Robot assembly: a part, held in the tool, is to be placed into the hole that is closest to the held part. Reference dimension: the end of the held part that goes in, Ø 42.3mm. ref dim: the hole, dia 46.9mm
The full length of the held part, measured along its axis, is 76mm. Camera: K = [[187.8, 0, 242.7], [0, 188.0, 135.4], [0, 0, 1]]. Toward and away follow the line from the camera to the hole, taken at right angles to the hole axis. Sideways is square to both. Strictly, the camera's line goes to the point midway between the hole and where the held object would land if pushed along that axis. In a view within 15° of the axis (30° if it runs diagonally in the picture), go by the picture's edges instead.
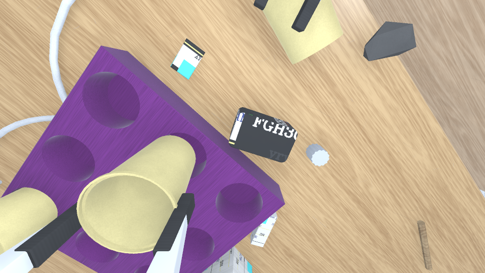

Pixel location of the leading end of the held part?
[171, 157]

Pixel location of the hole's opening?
[180, 157]

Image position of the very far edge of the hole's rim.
[166, 174]

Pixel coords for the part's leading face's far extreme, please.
[158, 174]

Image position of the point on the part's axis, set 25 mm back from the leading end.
[162, 170]

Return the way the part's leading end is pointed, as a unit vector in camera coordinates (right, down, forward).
[-0.07, -0.29, 0.95]

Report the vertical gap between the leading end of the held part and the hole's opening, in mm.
2.0

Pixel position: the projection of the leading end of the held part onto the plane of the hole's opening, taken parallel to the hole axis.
[172, 156]

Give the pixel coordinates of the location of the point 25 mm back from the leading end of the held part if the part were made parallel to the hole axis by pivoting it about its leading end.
[160, 171]

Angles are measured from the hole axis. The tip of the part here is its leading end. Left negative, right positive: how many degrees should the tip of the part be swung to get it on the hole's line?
2°

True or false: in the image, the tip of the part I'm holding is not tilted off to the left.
False

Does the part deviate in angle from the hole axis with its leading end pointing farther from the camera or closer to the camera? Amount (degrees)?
3° farther

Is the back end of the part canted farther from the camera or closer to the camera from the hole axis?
Closer

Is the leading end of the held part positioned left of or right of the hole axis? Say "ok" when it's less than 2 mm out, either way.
Left

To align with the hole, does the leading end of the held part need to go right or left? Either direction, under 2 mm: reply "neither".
Right
